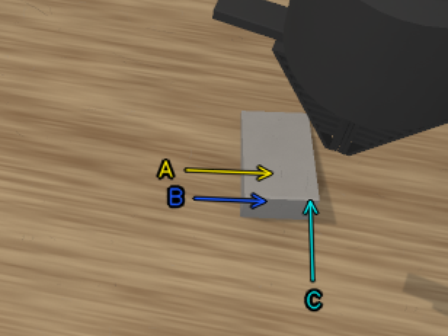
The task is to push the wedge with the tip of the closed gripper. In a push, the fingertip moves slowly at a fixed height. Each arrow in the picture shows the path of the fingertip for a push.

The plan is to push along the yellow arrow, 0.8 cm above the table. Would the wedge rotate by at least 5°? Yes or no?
No
